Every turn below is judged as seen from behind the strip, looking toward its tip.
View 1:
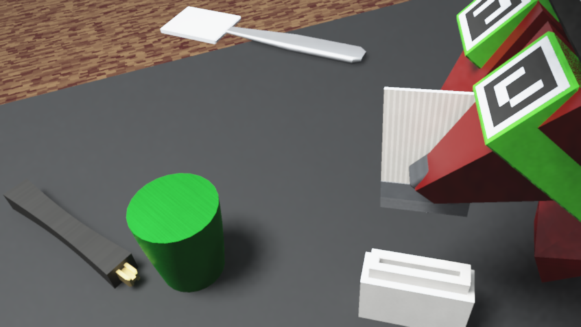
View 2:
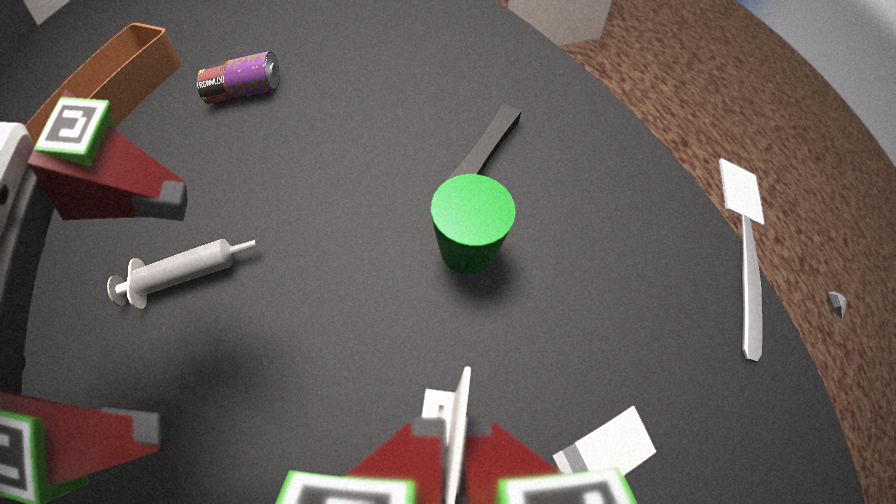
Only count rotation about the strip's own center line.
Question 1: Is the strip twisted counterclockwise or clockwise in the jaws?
Clockwise
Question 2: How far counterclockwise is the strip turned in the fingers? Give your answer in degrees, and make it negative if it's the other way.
-7
